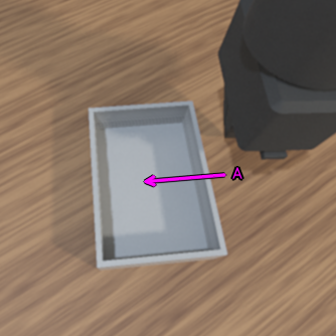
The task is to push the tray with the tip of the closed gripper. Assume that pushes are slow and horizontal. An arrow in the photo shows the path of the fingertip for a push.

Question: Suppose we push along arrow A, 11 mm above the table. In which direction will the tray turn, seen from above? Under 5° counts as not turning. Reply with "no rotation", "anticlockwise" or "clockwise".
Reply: no rotation

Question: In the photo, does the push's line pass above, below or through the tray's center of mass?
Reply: Through it

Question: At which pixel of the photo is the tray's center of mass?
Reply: [148, 183]

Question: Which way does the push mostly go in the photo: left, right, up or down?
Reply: left

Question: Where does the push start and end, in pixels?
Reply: From [224, 174] to [145, 181]
